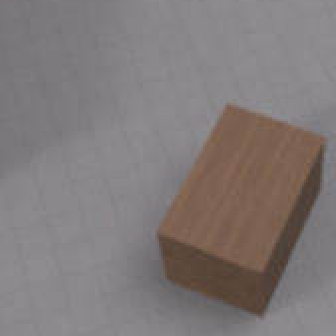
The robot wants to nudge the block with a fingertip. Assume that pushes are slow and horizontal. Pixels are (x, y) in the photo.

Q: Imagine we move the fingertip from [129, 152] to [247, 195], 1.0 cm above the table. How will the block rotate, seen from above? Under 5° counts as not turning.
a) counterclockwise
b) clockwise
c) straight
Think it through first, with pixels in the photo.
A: In the photo, it goes mostly right.
The center of mass is at [245, 209]. Projected to the push's height, it's at [245, 221].
The push's line passes above the center of mass.
Pushing right, above the center of mass, turns it clockwise.
Answer: b
